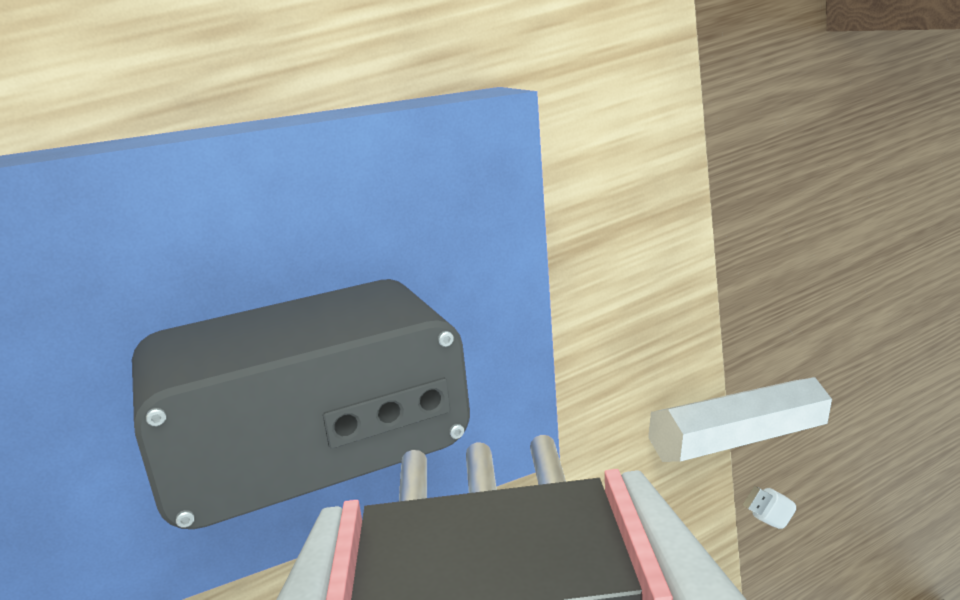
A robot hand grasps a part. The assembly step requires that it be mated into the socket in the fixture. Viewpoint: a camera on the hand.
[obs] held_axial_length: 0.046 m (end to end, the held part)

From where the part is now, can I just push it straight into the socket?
No. Tilt the part's tail end 21 degrees right, pivoting on its leading end. Shift the part 2.2 mm right and 22.0 mm down in the image. Then slide it straight in.

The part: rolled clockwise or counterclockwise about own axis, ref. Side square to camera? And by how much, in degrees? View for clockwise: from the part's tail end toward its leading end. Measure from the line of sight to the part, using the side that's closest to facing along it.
0 degrees

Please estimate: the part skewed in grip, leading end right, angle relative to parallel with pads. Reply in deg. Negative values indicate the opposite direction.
0

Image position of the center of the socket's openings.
(390, 413)

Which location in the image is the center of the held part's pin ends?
(478, 453)

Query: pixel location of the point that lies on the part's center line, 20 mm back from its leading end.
(486, 520)

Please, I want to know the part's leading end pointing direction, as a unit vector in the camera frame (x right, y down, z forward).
[-0.07, -0.34, 0.94]

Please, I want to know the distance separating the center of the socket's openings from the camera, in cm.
20.3 cm

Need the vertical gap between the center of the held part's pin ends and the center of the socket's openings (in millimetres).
62.4

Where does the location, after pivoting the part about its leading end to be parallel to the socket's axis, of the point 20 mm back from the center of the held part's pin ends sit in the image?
(529, 511)

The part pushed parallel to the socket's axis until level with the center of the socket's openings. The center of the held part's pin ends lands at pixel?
(378, 339)

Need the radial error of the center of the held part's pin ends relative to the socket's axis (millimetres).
22.1
